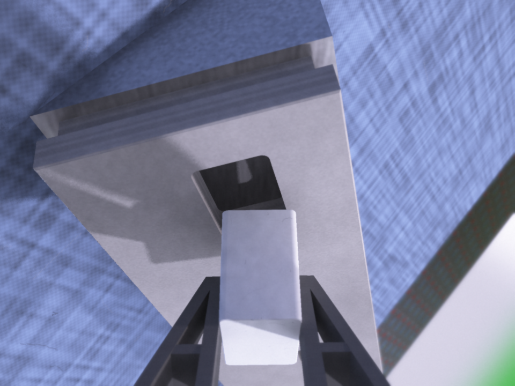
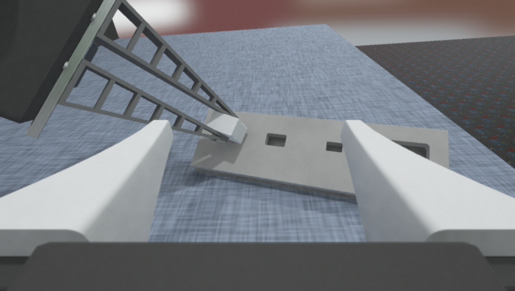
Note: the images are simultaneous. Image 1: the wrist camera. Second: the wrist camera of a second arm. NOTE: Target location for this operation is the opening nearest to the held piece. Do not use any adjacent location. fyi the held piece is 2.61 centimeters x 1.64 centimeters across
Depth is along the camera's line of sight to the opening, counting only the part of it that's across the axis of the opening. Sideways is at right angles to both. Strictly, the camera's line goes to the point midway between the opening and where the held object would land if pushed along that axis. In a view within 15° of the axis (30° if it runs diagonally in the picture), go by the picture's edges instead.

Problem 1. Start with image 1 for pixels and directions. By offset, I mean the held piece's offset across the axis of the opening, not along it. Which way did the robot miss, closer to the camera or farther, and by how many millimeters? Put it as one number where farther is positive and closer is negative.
+10.1 mm
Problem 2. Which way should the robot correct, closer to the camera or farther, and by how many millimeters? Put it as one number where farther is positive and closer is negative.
-10.1 mm
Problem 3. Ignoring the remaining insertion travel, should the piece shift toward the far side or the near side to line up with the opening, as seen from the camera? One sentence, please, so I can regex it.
It should shift toward the near side.
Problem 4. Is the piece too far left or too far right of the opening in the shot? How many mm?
Right, 2.3 mm
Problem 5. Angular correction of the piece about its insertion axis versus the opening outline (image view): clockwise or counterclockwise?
counterclockwise
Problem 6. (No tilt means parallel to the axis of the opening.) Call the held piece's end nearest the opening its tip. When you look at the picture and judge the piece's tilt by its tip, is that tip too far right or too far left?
The tip is too far right.
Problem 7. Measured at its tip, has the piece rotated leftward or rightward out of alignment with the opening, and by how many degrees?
Rightward, 7°
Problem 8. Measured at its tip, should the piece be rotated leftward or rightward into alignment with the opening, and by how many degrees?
Leftward, 7°
